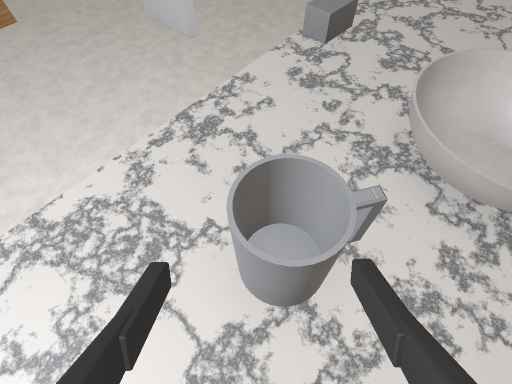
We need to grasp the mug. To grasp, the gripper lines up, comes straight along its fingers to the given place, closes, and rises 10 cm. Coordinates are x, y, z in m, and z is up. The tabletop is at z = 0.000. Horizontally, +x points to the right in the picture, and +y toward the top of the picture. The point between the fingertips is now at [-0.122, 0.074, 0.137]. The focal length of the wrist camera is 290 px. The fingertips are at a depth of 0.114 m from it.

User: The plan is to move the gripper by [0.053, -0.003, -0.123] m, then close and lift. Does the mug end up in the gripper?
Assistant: No.
